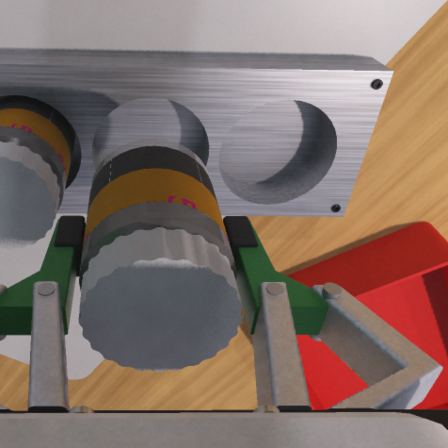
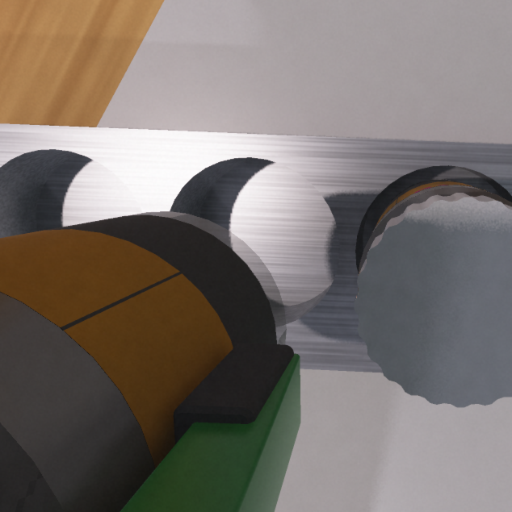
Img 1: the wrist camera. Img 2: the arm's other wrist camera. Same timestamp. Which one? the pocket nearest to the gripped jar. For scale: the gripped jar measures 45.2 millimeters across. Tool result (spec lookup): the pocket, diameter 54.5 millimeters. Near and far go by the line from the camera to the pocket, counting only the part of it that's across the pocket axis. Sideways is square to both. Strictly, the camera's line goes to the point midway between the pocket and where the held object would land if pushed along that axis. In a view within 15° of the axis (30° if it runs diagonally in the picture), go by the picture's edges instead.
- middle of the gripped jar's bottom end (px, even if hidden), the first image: [150, 190]
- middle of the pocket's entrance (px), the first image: [150, 154]
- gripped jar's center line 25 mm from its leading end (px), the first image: [153, 230]
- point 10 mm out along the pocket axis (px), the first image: [151, 164]
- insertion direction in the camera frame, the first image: [-0.01, -0.57, 0.82]
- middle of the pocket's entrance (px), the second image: [252, 246]
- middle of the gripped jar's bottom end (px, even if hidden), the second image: [179, 319]
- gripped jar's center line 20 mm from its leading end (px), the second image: [103, 370]
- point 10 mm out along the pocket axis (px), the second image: [238, 253]
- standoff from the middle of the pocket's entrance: 42 mm
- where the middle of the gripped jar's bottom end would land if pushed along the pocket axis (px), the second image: [258, 266]
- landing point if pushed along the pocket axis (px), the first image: [147, 141]
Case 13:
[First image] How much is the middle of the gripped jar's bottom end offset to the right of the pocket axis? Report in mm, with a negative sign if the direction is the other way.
-1
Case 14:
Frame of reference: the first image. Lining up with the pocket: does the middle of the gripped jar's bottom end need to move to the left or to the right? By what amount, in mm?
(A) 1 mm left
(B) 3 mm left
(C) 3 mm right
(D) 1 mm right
D
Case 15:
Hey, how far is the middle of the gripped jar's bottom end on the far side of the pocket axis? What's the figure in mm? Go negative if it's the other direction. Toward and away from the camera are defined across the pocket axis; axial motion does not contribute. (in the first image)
-6
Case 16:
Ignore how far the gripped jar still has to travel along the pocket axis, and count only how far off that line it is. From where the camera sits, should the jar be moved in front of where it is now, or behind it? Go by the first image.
behind
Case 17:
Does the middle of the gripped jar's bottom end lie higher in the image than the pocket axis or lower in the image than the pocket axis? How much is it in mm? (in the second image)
6 mm lower
